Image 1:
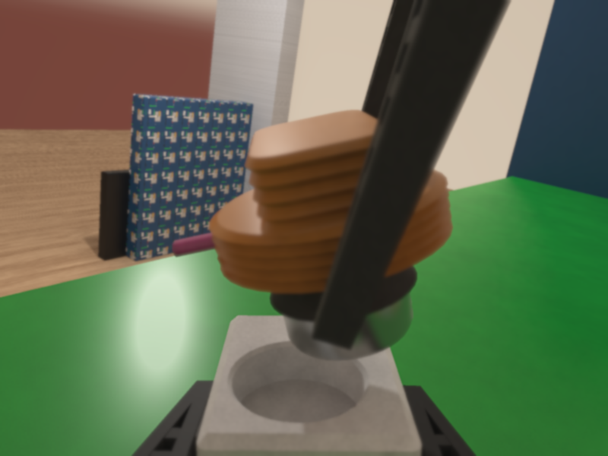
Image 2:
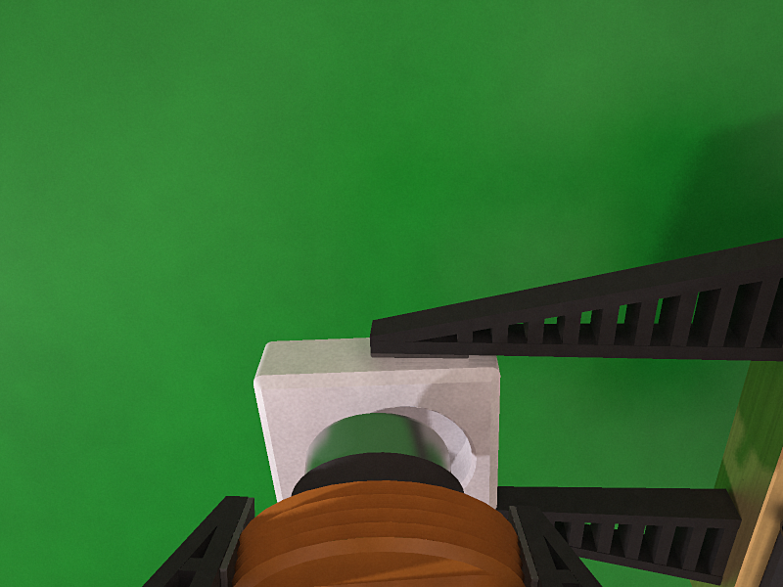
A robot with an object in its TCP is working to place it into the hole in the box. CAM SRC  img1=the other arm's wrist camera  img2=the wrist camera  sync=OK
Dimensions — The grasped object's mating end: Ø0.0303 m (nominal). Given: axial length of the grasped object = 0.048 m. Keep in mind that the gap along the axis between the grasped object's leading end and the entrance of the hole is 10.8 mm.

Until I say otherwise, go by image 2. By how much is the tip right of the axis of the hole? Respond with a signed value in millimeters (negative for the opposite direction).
-6

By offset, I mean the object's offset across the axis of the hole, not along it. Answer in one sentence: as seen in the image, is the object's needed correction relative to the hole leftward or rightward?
Its needed correction is rightward.

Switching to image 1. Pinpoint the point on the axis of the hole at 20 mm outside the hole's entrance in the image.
(299, 299)

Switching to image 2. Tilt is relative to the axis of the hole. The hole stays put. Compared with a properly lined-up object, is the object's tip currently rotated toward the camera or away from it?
The tip is rotated 12.2° toward the camera.

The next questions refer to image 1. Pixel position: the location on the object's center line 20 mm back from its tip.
(335, 249)

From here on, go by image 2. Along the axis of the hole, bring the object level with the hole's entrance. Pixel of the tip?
(379, 421)

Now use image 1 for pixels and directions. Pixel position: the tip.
(350, 324)

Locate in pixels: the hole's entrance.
(298, 376)

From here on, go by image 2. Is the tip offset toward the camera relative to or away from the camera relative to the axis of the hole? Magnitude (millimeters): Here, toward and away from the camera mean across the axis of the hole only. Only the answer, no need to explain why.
toward, 12 mm

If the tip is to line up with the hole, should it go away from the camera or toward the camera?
away

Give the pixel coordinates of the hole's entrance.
(405, 461)

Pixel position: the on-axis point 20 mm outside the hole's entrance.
(405, 529)

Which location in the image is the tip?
(377, 455)

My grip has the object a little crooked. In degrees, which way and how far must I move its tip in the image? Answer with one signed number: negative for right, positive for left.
-2.8°

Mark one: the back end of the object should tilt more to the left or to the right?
left

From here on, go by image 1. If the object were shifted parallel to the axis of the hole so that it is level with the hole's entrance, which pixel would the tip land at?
(348, 364)

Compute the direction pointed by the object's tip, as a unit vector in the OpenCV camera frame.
[0.20, 0.93, 0.32]

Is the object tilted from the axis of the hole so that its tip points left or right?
right

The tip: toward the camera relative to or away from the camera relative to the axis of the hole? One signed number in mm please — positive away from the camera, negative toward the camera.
6

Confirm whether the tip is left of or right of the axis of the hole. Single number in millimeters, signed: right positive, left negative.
12
